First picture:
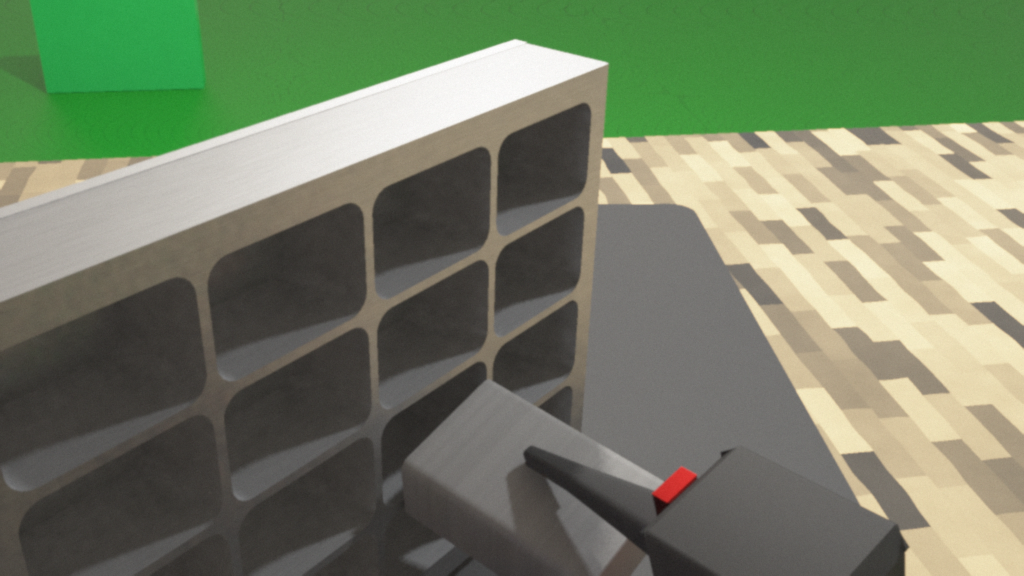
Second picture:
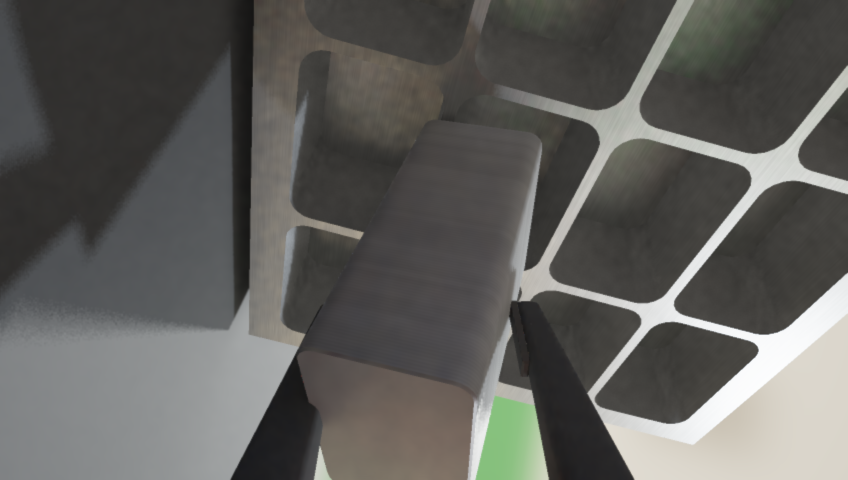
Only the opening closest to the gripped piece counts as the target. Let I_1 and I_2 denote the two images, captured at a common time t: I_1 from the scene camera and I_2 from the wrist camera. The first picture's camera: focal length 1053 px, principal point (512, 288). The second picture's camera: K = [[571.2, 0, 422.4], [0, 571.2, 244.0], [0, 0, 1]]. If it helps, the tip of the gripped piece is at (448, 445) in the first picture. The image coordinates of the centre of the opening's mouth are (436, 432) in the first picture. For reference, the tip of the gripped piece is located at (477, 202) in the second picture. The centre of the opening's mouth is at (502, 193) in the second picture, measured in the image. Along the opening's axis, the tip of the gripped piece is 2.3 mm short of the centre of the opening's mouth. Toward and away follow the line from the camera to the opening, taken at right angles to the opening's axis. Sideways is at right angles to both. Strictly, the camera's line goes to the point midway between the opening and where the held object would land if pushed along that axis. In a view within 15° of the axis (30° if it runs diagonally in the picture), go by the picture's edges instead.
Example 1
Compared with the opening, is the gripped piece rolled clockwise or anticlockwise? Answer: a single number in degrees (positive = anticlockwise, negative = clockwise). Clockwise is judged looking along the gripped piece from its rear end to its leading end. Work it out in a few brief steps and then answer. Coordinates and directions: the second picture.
Across its leading end, its midline runs from (425, 193) to (531, 211)
Matched to the opening, that would run from (426, 183) to (528, 220)
So it's rolled about 14° anticlockwise
Answer: 14
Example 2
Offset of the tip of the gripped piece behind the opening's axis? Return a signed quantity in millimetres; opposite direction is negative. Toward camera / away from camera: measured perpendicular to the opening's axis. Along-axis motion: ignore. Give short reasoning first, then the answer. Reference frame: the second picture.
The second picture: leading end at (477, 202), opening at (502, 193)
The first picture: leading end at (448, 445), opening at (436, 432)
Let g be the gap along the axis, d the offset away from the second picture's camera, and s the offset to the right in the second picture
s ≈ -6.2 mm
In the second picture it looks 2.4 mm out along the axis: 0.6 g + 0.8 d + 0.03 s = 2.4
In the first picture it looks 2.0 mm across the axis (down is positive): -0.85 d - 0.53 s = 2.0
Solving: g = 2.3 mm, d = 1.5 mm
Answer: 1.5
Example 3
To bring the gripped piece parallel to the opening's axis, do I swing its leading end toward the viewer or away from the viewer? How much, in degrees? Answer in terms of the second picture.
0°
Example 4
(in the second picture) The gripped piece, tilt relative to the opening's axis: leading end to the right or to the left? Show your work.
Leading end at (477, 202)
50 mm back along its center line: (422, 354)
If it were straight, that would be at (460, 361)
The difference has a component of 38.4 px to the left
At about 5.15 px/mm, that's 38.4 / 5.15 = 7.5 mm
Its rear end leans asin(7.5 / 50) = 9° that way, so its leading end points to the right
Answer: Right
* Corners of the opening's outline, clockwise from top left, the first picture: (380, 424), (487, 354), (485, 438), (383, 514)
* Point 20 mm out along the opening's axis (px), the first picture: (485, 456)
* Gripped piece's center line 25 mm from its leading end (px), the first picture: (509, 483)
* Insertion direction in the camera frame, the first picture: [-0.79, -0.31, 0.52]
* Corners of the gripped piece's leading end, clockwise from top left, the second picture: (424, 118), (542, 134), (522, 273), (426, 254)
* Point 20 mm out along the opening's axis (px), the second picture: (499, 246)
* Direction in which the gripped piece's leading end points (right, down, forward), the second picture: [0.28, -0.65, 0.71]
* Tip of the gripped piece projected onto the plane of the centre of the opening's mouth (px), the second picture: (477, 196)
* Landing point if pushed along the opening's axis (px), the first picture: (442, 442)
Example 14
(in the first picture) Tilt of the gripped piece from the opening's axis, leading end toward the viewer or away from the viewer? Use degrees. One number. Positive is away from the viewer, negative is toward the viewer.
-7
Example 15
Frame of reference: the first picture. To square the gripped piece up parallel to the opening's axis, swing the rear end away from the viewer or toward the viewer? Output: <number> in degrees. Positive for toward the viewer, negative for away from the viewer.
7
